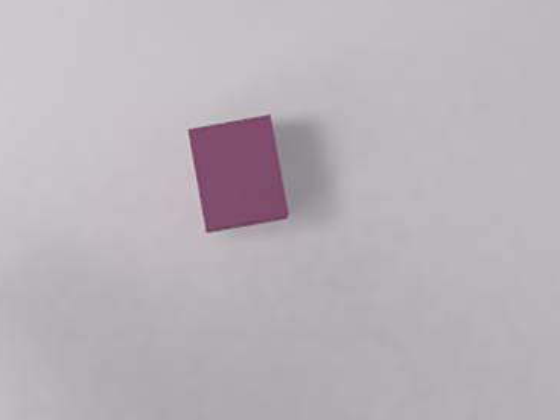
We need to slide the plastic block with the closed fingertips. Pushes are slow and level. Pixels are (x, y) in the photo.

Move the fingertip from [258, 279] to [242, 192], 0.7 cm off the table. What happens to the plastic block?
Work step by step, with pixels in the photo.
In the photo, it goes mostly up.
The center of mass is at [237, 174].
The push's line passes through the center of mass.
Pushing up, through the center of mass, slides it with almost no turn.
Answer: It slides along with almost no turn.
